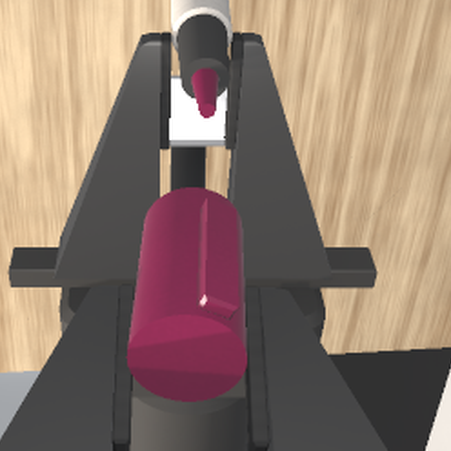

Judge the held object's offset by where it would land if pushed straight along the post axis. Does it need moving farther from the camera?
No.

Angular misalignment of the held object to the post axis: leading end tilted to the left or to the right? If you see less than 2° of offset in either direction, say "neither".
right

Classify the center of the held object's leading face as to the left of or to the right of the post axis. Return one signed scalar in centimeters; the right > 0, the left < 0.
-0.38

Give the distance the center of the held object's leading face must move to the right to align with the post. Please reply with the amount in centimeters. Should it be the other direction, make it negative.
0.38

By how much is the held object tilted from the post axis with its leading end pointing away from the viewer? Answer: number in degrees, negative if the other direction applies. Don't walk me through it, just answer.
10

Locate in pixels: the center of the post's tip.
[207, 111]

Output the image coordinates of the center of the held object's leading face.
[192, 228]

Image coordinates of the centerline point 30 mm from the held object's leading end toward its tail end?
[187, 352]

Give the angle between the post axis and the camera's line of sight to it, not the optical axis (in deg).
35°

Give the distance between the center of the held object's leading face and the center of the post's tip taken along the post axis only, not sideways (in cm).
3.10 cm

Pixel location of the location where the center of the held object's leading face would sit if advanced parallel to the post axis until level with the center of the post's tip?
[187, 116]

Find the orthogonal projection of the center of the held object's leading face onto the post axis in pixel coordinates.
[215, 223]

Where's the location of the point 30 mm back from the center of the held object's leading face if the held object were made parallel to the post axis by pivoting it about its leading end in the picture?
[199, 375]

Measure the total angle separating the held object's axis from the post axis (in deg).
10°
